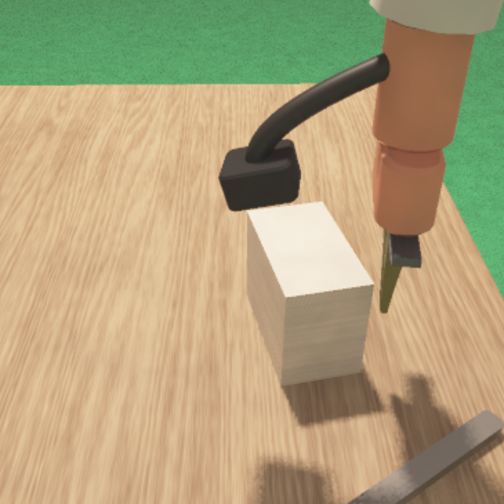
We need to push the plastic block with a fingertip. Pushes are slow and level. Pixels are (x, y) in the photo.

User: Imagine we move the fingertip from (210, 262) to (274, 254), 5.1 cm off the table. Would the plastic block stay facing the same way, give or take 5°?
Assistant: No
